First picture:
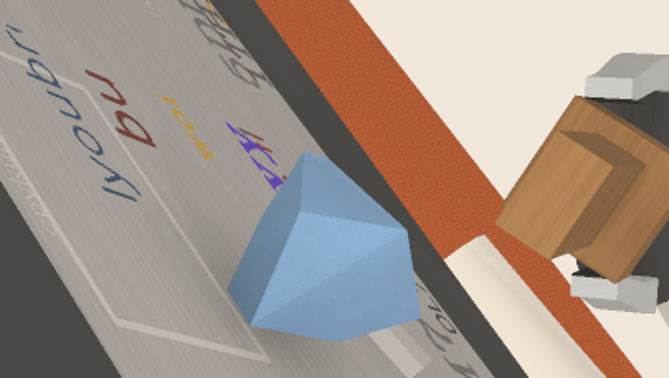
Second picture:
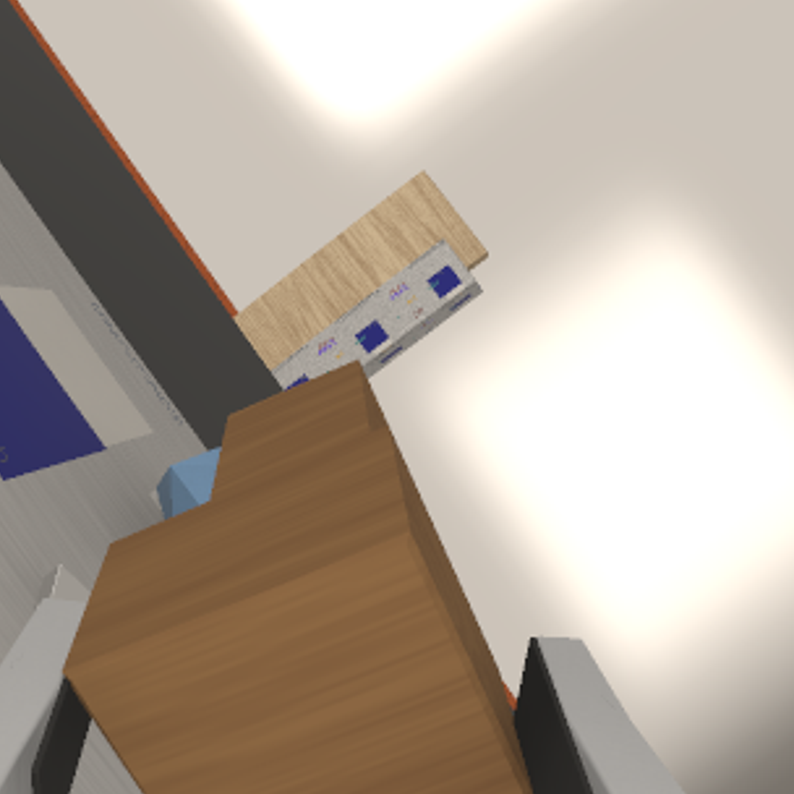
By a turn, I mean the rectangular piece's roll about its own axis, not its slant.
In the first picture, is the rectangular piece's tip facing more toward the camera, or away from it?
toward

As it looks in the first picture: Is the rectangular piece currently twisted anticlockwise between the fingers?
no
